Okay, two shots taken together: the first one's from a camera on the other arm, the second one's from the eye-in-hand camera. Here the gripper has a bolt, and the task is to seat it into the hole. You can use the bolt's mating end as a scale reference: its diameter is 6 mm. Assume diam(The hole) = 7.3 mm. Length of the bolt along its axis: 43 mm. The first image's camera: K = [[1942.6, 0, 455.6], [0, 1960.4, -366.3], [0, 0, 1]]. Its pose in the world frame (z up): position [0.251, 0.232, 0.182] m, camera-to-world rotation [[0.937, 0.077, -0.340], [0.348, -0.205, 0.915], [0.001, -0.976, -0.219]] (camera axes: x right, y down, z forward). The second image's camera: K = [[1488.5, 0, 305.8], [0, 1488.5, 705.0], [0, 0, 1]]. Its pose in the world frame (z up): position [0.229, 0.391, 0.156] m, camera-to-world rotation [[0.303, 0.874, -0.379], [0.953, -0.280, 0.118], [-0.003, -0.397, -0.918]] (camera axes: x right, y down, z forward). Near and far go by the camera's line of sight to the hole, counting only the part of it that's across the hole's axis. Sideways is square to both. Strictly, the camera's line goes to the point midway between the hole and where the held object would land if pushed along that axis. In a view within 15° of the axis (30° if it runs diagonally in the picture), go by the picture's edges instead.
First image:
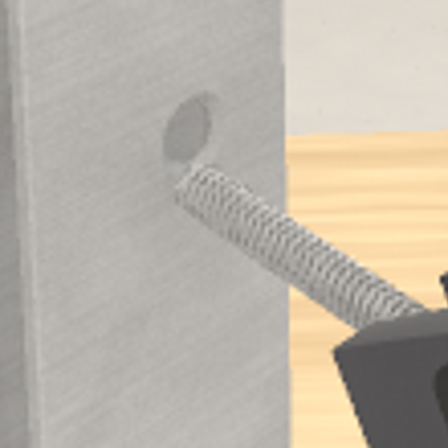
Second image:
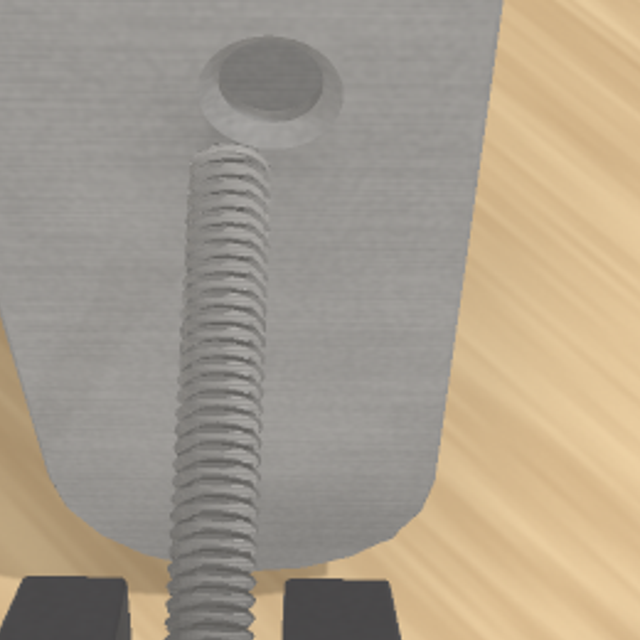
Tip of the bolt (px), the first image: (193, 184)
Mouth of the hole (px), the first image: (194, 135)
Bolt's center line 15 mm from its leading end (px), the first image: (287, 248)
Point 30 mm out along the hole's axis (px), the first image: (394, 220)
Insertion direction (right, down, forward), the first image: [-0.78, -0.14, 0.61]
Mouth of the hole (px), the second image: (270, 95)
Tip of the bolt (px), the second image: (230, 166)
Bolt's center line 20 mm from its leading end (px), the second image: (218, 427)
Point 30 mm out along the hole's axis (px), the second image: (258, 466)
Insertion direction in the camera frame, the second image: [0.01, -0.92, 0.40]
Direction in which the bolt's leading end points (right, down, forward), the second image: [0.03, -0.97, 0.24]
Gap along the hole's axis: 2.6 mm
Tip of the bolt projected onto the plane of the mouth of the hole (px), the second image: (231, 138)
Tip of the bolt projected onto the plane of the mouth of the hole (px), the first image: (177, 177)
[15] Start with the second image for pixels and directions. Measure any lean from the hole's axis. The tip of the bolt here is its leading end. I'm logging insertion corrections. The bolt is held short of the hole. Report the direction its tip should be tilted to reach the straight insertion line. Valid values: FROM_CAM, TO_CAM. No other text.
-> FROM_CAM
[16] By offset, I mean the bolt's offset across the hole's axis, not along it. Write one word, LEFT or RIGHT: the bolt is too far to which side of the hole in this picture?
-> LEFT
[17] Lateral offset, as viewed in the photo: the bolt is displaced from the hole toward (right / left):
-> Left
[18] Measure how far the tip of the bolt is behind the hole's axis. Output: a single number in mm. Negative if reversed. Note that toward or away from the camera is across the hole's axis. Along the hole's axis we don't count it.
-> 4.2
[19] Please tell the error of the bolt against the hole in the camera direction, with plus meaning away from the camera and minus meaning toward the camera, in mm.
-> +4.2 mm
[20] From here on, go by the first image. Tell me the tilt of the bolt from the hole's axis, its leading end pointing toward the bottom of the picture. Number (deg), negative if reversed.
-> -7.9
